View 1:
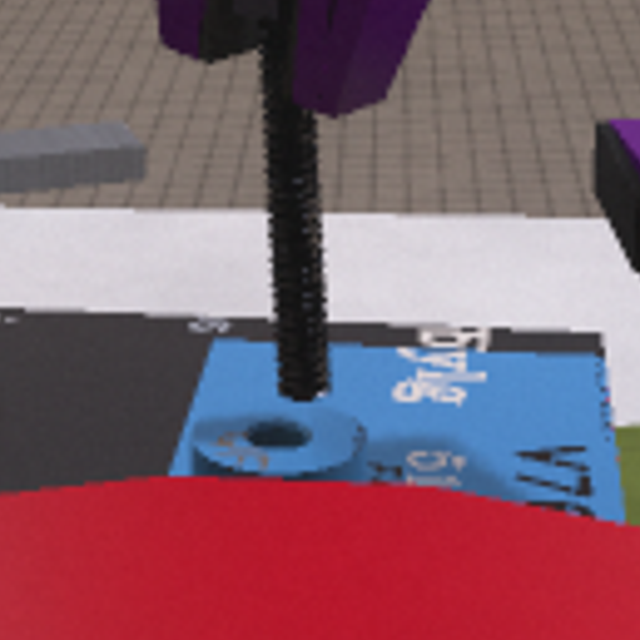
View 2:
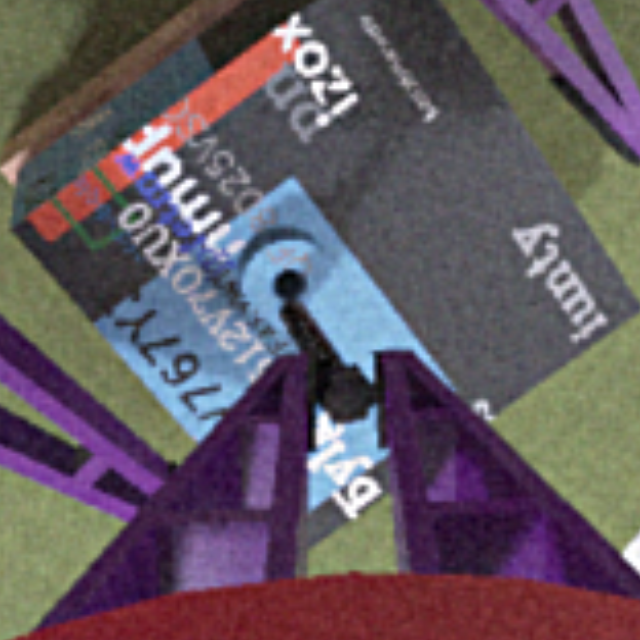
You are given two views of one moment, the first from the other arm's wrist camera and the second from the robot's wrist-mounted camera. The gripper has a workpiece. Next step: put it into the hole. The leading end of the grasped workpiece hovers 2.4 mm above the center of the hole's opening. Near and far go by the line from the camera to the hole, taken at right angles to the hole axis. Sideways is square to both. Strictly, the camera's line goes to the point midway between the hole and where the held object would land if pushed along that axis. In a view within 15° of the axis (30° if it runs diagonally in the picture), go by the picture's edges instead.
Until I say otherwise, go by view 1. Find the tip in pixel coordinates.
(304, 391)
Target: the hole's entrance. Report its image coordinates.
(278, 434)
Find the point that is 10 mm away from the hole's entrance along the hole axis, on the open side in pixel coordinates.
(278, 302)
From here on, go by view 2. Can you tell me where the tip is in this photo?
(292, 311)
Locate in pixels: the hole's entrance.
(289, 285)
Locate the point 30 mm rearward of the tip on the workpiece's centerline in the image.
(347, 397)
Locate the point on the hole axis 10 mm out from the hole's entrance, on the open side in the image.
(301, 311)
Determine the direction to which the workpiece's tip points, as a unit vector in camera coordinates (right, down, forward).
[-0.25, -0.33, 0.91]
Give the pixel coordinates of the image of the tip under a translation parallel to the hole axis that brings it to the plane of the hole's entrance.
(289, 305)
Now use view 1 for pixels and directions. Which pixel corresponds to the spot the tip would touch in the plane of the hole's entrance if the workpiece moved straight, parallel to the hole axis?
(304, 422)
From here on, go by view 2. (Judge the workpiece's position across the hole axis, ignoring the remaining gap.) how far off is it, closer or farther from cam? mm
farther, 2.7 mm
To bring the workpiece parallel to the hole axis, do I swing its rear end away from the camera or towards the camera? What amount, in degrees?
0°
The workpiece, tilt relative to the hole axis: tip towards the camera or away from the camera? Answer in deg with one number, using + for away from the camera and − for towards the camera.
0
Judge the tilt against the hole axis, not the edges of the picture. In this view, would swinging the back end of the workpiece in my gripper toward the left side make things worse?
No
